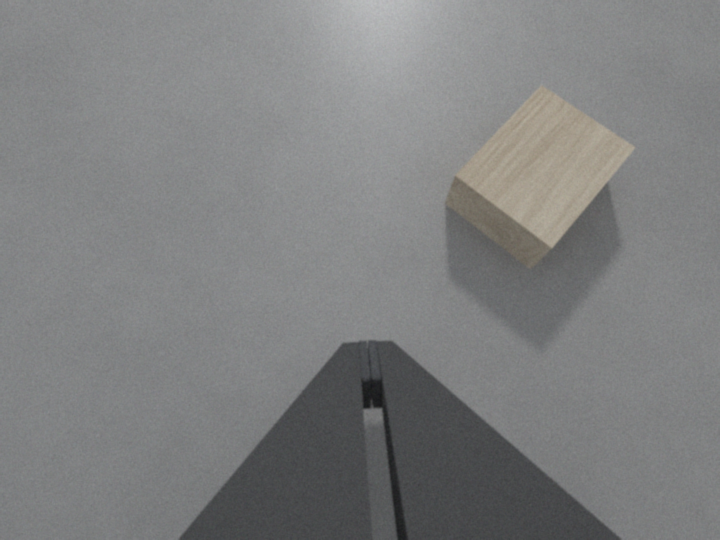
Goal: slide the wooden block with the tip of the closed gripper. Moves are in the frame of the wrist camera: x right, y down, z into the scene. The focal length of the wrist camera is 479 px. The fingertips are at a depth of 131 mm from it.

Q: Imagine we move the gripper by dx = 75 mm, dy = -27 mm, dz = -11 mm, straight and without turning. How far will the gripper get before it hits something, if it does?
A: All the way

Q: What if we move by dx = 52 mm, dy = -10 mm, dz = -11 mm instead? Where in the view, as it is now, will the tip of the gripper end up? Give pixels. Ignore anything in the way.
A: (577, 320)

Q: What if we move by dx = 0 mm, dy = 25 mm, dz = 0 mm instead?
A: (367, 444)
